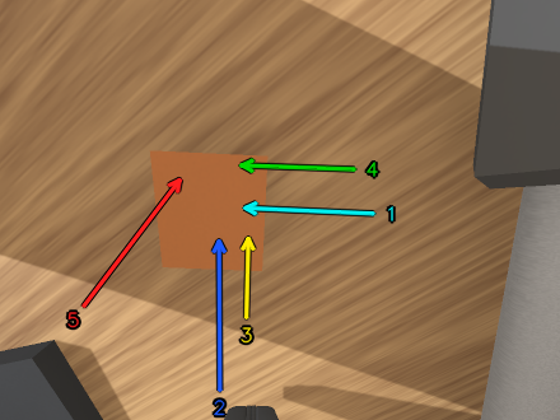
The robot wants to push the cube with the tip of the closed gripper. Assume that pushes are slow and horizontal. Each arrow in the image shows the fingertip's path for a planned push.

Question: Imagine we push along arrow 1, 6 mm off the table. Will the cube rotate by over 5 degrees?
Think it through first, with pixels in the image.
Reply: The push goes from (373, 213) to (245, 208).
In the image, it goes mostly left.
The center of mass is at (217, 210).
The push's line passes through the center of mass.
Pushing left, through the center of mass, slides it with almost no turn.
Answer: No.
